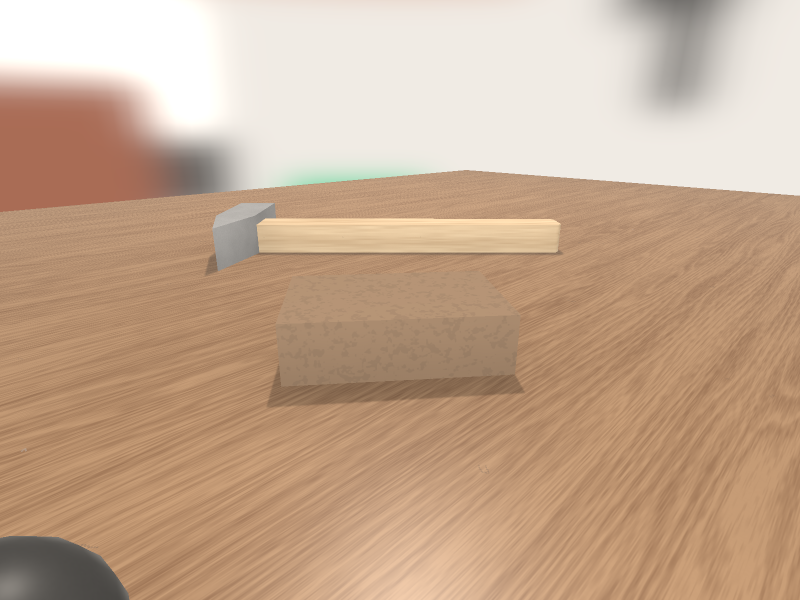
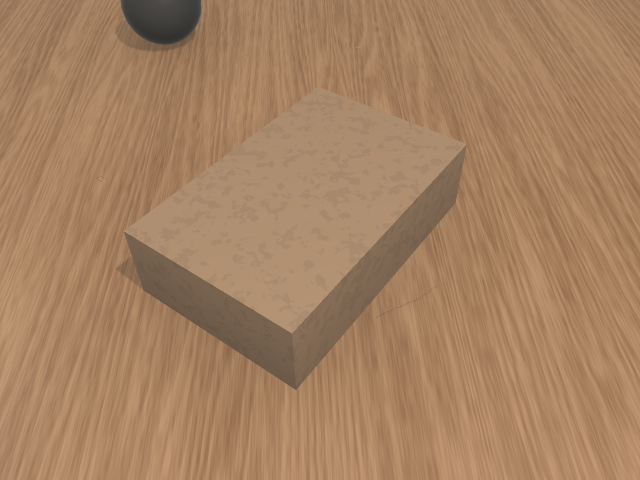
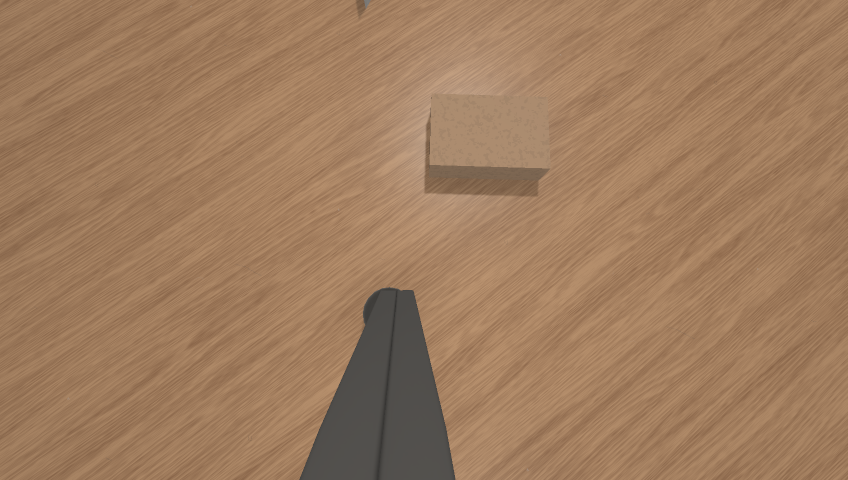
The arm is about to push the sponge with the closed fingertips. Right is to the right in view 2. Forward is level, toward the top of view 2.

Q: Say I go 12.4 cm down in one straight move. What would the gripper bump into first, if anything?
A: The ball
